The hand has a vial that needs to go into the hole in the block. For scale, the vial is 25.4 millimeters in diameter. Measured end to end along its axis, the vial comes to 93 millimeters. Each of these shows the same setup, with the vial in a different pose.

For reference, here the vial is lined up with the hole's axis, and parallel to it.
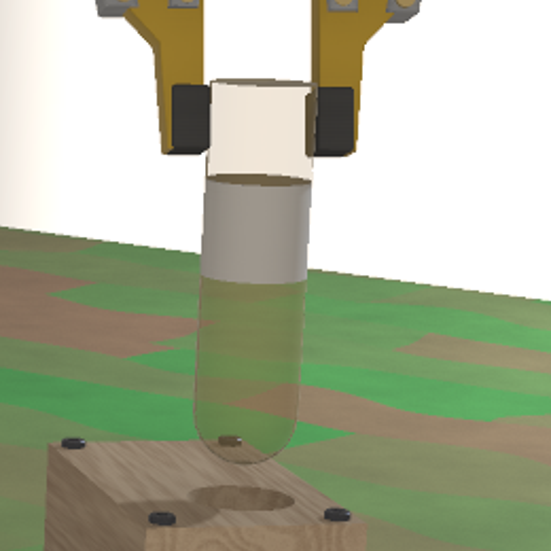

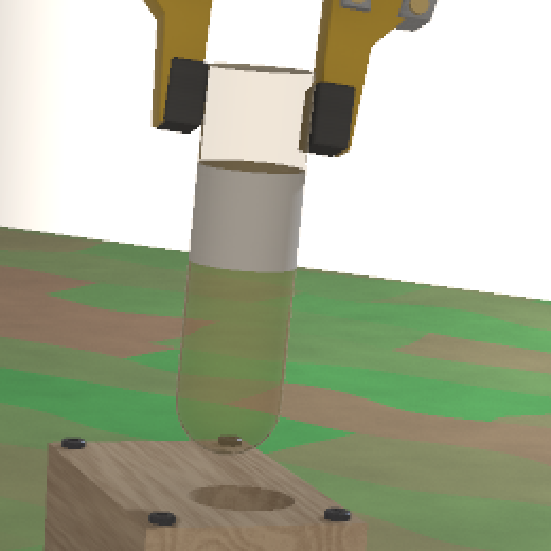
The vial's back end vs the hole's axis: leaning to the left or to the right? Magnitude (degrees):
right, 2°

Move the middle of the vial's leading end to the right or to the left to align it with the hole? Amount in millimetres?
right, 5 mm
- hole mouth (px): [240, 498]
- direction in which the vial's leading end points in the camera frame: [-0.07, 0.98, 0.20]

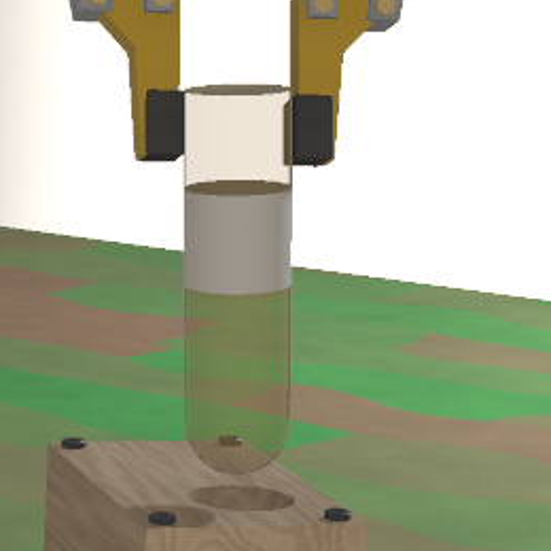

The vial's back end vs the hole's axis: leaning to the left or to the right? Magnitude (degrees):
left, 3°

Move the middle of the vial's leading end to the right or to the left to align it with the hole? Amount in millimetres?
right, 1 mm
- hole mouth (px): [240, 498]
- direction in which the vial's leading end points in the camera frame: [0.03, 0.97, 0.23]

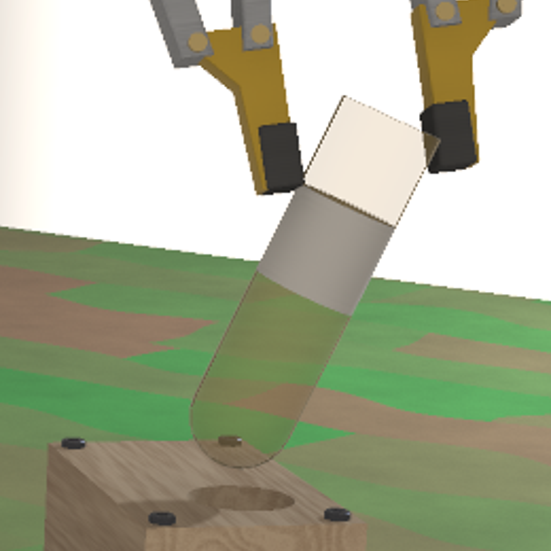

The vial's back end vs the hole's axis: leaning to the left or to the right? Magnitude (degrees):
right, 23°

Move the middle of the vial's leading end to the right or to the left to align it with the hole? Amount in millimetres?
right, 6 mm
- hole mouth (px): [240, 498]
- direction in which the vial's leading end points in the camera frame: [-0.41, 0.89, 0.19]

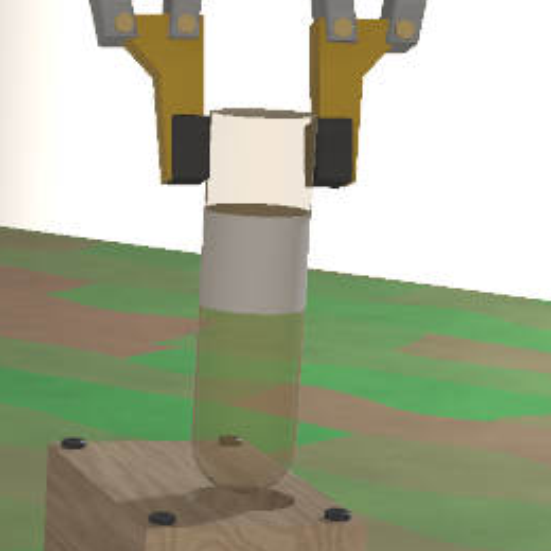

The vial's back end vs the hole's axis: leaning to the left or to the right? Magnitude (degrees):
0°

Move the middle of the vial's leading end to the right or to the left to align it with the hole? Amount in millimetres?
0 mm
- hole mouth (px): [240, 498]
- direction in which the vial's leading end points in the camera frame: [-0.03, 0.98, 0.20]

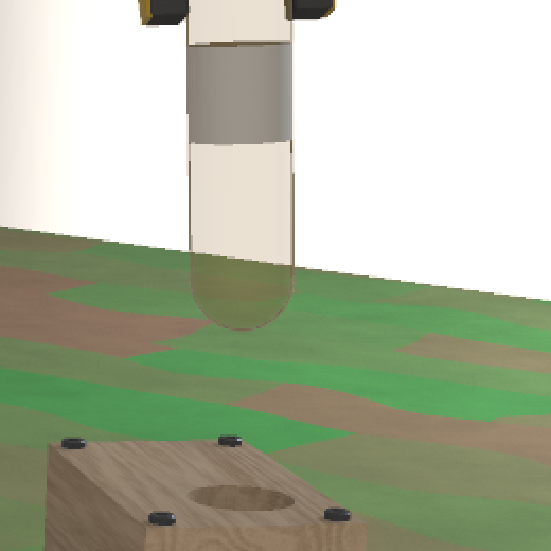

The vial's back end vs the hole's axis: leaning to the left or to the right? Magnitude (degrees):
left, 4°

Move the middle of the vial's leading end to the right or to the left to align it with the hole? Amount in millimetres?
right, 2 mm
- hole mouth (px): [240, 498]
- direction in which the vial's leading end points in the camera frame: [0.04, 0.98, 0.17]

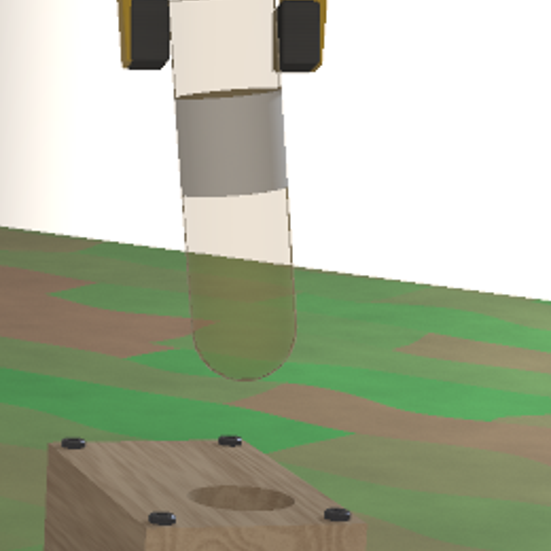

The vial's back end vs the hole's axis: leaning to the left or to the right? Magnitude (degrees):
left, 7°

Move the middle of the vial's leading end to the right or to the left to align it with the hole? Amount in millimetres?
0 mm
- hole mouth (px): [240, 498]
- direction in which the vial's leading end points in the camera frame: [0.10, 0.98, 0.17]

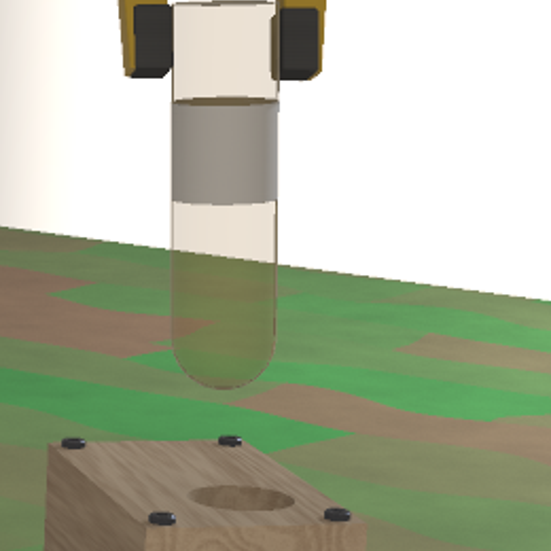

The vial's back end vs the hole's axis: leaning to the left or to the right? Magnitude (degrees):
left, 3°

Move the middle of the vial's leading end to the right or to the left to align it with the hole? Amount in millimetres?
right, 6 mm
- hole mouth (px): [240, 498]
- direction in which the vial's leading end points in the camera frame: [0.02, 0.98, 0.20]
